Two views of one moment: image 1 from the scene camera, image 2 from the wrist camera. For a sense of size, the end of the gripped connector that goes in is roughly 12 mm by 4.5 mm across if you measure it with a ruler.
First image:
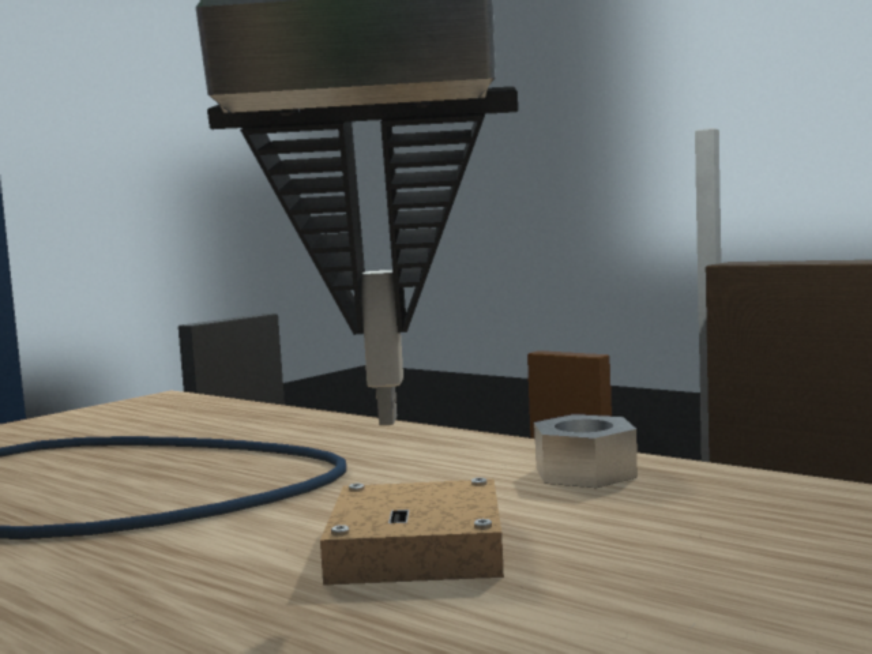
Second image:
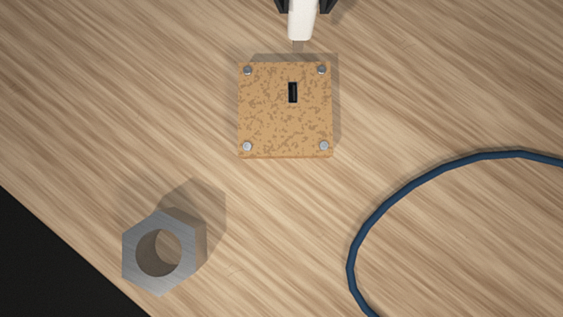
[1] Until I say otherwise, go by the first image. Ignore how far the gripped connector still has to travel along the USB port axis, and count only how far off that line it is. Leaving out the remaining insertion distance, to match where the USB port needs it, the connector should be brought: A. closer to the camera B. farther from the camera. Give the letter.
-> B
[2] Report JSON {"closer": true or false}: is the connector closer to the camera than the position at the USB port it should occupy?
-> {"closer": true}
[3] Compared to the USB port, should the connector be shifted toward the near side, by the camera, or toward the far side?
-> Toward the far side, 11.2 mm.
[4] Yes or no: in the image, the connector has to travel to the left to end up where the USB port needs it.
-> No
